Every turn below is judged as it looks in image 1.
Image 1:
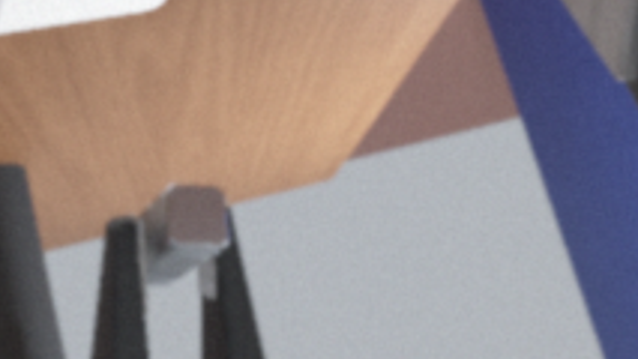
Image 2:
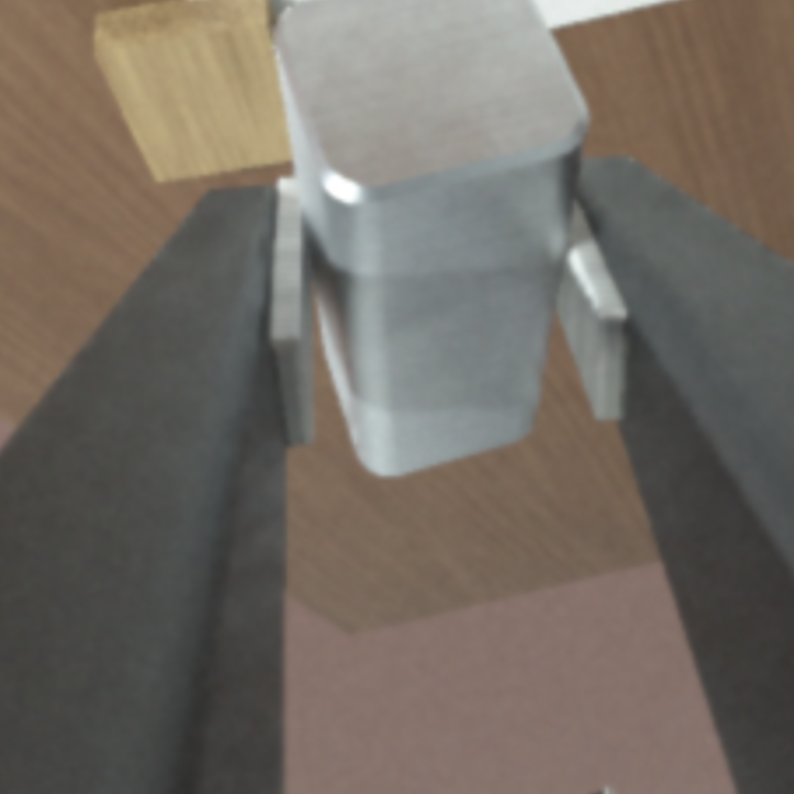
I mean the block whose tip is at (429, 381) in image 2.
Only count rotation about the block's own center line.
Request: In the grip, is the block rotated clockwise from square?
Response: yes

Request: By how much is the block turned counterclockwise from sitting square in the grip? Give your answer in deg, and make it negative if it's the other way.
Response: -12
